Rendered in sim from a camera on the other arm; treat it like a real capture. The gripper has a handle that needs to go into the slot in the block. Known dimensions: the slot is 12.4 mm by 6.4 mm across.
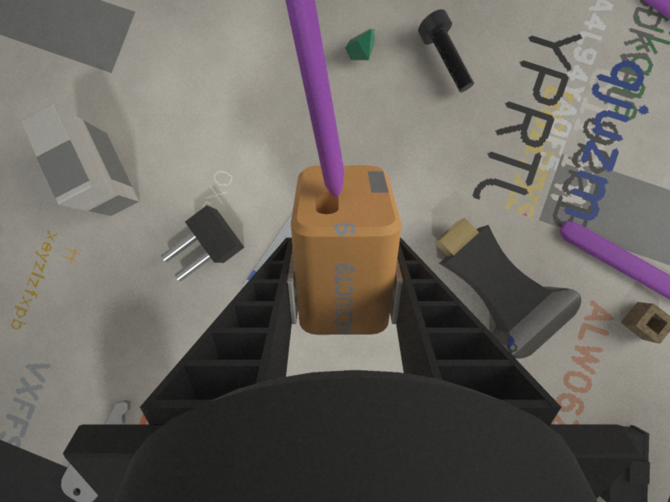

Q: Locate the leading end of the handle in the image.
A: [337, 190]

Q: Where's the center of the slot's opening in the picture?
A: [327, 202]

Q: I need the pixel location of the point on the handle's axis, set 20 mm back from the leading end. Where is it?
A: [323, 118]

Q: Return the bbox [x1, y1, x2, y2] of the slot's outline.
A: [315, 191, 338, 214]

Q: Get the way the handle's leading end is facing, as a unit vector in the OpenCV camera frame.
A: [0.17, 0.78, 0.61]

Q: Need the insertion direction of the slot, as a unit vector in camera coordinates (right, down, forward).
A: [0.00, 0.80, 0.61]

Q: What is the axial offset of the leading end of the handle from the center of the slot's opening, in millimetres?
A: 2

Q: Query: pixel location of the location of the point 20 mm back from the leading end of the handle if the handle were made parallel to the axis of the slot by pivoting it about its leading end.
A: [337, 117]

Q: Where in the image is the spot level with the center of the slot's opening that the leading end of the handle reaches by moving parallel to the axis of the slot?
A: [337, 196]

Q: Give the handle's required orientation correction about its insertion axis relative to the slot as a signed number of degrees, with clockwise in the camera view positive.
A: -12°

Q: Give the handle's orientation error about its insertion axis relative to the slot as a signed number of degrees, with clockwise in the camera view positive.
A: 12°

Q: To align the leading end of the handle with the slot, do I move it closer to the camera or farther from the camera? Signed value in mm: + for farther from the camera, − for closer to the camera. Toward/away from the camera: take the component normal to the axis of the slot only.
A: -3

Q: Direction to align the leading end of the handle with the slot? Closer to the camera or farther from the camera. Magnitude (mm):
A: 3 mm closer

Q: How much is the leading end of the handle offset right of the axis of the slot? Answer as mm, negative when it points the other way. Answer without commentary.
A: 3

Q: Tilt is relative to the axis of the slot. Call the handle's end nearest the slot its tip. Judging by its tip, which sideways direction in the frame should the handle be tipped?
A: Left

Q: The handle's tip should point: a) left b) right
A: a

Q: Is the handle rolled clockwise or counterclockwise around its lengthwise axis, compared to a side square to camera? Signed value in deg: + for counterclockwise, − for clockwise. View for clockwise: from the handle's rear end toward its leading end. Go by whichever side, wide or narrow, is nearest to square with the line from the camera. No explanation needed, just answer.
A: -17
